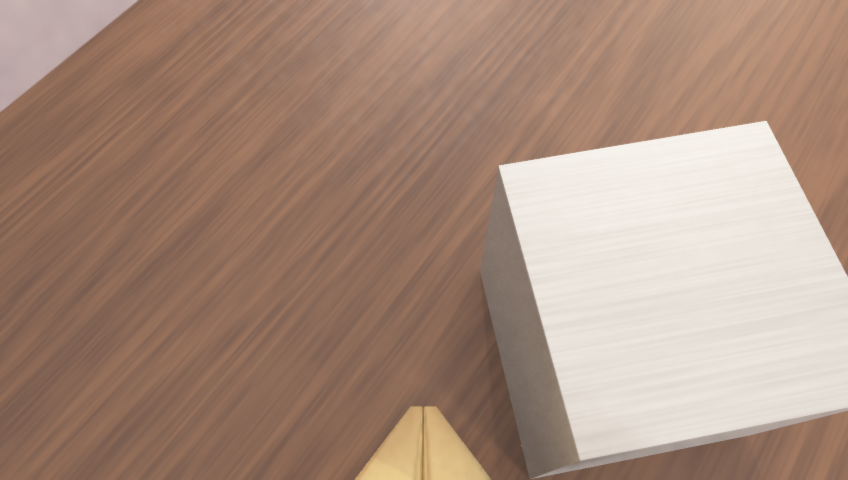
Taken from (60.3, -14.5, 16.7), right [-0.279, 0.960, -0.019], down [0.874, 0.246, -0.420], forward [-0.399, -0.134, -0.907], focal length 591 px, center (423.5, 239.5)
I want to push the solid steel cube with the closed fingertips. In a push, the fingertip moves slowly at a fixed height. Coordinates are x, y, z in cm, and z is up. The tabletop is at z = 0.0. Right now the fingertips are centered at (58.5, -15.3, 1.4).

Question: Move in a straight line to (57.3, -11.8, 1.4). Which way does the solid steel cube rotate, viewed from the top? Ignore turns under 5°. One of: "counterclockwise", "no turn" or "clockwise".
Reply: counterclockwise

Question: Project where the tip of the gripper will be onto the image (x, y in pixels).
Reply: (572, 419)

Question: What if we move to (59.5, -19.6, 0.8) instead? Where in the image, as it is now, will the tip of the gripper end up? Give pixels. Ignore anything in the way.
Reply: (256, 421)

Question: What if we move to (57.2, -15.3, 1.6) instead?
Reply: (438, 373)

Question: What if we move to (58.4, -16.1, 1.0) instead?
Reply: (394, 414)

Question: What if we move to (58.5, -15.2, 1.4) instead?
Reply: (427, 427)
